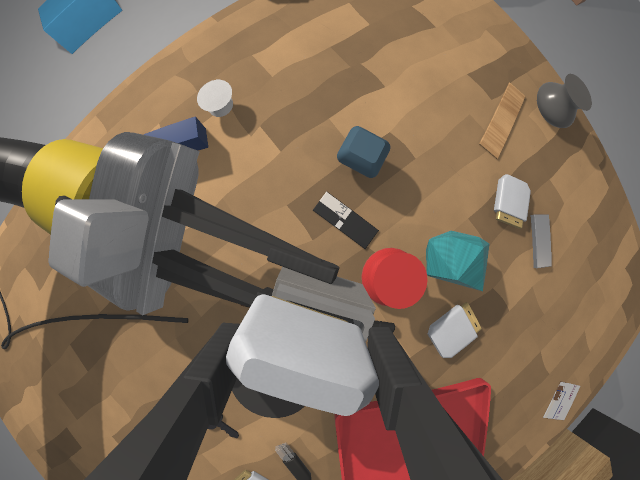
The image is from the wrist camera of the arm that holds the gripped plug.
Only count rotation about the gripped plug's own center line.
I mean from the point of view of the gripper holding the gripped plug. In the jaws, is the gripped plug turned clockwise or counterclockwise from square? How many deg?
clockwise, 19 degrees
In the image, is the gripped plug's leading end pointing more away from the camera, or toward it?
away
